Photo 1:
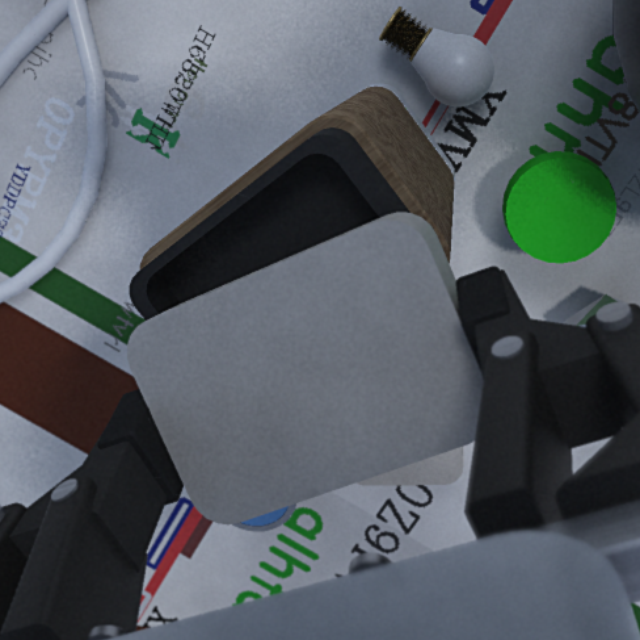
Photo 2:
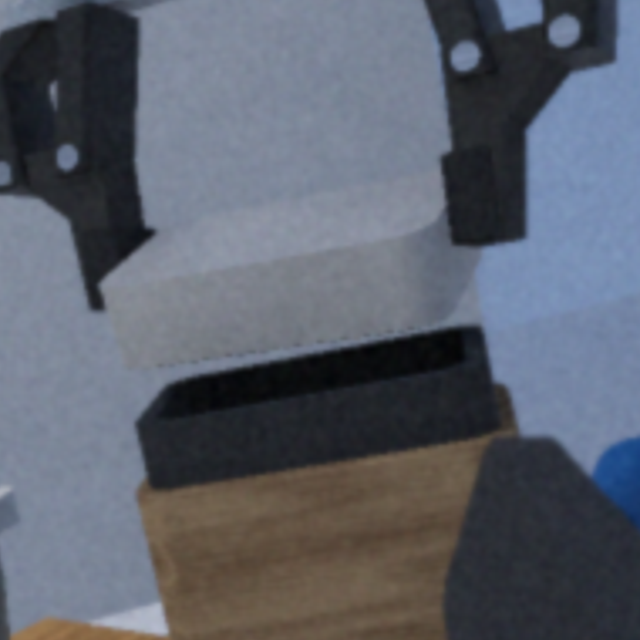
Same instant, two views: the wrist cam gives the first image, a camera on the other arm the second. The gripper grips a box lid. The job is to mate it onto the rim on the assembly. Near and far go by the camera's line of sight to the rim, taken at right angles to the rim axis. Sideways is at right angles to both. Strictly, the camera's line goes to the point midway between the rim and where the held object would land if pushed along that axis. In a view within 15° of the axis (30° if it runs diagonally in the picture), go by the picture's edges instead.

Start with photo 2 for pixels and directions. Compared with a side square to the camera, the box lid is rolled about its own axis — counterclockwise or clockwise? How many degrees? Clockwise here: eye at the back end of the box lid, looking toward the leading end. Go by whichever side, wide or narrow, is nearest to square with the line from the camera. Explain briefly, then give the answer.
Across its leading end, its midline runs from [152, 333] to [470, 282]
Square to the camera, that would run from [141, 351] to [470, 265]
So it's rolled about 20° clockwise
Answer: clockwise, 20°

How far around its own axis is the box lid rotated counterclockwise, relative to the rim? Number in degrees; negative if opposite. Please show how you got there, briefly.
Across its leading end, its midline runs from [152, 333] to [470, 282]
Matched to the rim, that would run from [143, 344] to [472, 270]
So it's rolled about 12° clockwise
Answer: -12

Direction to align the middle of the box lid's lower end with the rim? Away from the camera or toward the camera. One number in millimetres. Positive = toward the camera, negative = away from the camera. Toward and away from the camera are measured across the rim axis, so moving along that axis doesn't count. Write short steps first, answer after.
Photo 2: leading end at [301, 309], rim at [311, 373]
Photo 1: leading end at [323, 357], rim at [278, 283]
Let g be the gap along the axis, d the offset away from photo 2's camera, and s the offset to the right in photo 2
s ≈ 0.5 mm
In photo 2 it looks 11.6 mm out along the axis: 0.98 g + 0.19 d = 11.6
In photo 1 it looks 15.5 mm across the axis (right is positive): 0.98 d - 0.18 s = 15.5
Solving: g = 8.8 mm, d = 15.9 mm
Answer: 15.9

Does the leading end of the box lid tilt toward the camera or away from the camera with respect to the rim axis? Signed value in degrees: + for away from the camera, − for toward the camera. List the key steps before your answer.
If it were straight, the box lid would be seen about 82° from end-on
It's seen about 74° from end-on
Its back end leans 82 - 74 = 8° toward the camera, so its leading end points away from the camera
Answer: 8

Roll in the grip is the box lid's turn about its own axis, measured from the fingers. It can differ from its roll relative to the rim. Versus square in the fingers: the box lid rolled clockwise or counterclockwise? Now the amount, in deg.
counterclockwise, 3°
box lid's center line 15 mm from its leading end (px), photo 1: [303, 379]
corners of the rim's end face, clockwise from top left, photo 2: [169, 380], [481, 320], [491, 364], [128, 430]
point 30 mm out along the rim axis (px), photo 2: [276, 198]
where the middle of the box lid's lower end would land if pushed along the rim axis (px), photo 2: [311, 356]
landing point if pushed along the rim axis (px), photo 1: [330, 339]
